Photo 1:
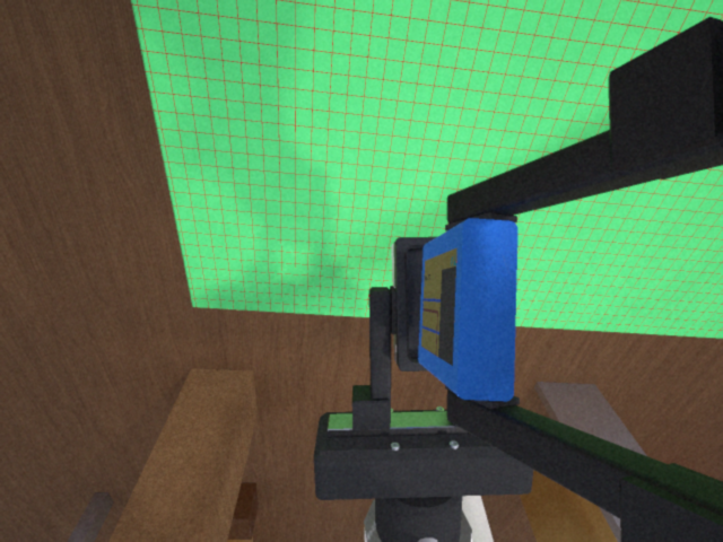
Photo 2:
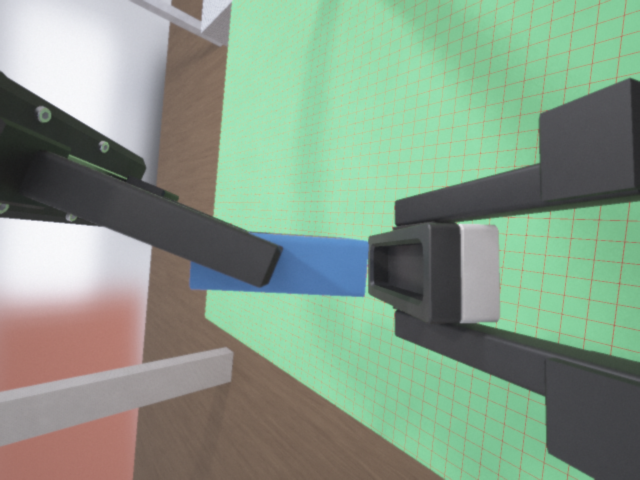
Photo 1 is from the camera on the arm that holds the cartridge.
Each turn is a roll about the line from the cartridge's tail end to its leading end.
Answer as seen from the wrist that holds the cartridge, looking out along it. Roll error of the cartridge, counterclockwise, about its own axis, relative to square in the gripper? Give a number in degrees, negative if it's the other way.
-3
